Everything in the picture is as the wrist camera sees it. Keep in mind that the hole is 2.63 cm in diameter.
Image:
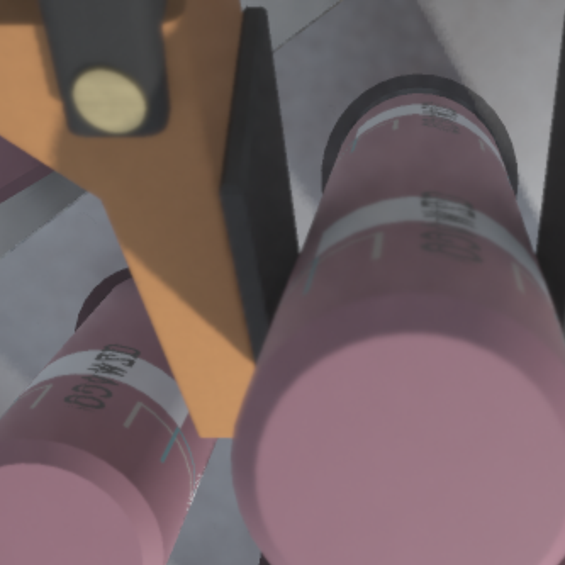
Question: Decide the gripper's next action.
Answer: It's lined up and straight, so guide it straight in.
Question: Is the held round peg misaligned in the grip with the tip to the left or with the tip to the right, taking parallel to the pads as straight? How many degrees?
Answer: 0 degrees
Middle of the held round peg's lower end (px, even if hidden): [419, 185]
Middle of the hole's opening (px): [419, 184]
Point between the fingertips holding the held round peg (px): [417, 350]
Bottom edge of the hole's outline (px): [419, 270]
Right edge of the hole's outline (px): [504, 184]
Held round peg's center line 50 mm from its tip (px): [417, 275]
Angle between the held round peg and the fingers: 61 degrees
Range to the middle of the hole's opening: 17.3 cm
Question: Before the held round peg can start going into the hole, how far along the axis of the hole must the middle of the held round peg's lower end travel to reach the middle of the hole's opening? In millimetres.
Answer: Hard to tell when looking along the axis: about 0 to 13 mm. A look from the side would settle it.
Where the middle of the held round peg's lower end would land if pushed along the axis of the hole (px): [419, 184]
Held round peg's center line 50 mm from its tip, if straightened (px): [417, 275]
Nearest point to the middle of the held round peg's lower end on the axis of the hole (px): [419, 185]
